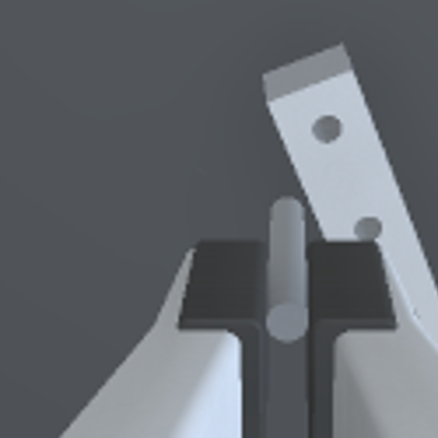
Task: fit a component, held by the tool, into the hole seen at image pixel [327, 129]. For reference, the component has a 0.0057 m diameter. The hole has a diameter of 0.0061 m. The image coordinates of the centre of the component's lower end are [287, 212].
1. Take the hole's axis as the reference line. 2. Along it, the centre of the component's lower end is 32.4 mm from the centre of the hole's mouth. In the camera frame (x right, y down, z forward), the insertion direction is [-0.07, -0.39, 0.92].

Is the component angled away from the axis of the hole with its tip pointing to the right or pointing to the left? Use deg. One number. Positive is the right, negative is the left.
+2.2
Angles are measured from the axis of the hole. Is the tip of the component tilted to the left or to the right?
The tip is tilted to the right.
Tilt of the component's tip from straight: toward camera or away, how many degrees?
Away, 11.0°
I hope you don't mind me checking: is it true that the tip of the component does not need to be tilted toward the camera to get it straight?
No
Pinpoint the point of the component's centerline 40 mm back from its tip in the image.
[287, 303]
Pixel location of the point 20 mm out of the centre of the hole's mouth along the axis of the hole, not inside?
[338, 174]
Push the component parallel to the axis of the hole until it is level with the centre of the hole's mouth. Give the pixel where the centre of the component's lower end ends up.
[275, 134]
